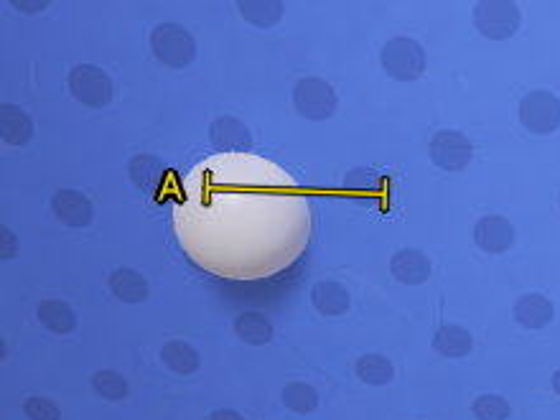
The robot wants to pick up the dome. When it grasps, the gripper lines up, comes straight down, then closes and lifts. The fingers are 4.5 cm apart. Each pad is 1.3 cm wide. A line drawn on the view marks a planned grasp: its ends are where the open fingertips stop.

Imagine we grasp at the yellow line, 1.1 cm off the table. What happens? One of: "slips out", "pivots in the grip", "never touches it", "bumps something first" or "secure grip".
bumps something first
